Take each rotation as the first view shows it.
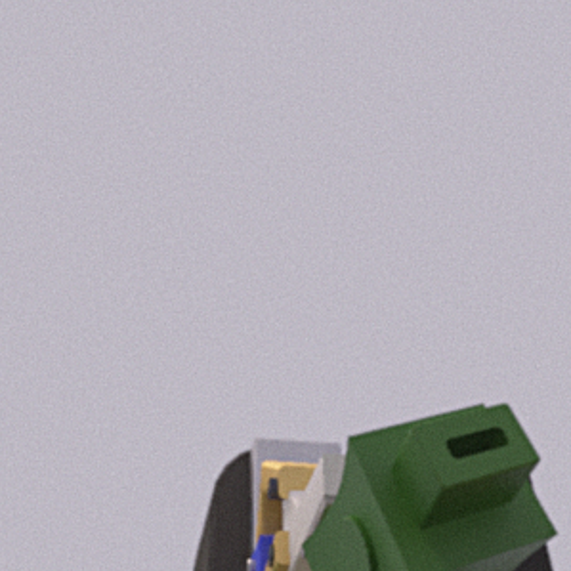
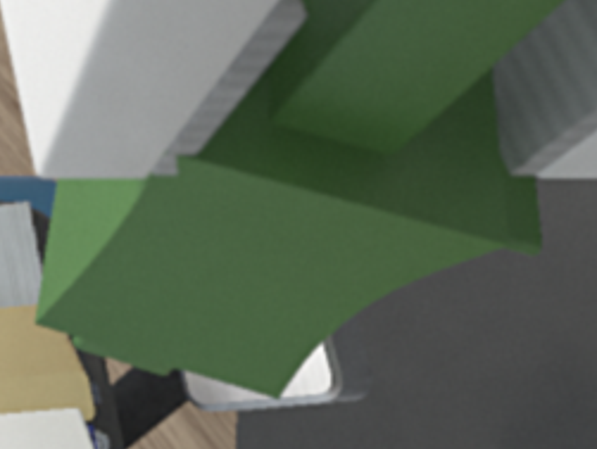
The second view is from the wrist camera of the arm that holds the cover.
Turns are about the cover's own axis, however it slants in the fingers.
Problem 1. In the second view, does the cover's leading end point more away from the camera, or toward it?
Away
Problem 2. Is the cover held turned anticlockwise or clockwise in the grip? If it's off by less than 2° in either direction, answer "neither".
Anticlockwise
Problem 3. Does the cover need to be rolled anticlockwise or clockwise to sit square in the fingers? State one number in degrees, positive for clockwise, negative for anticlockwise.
19
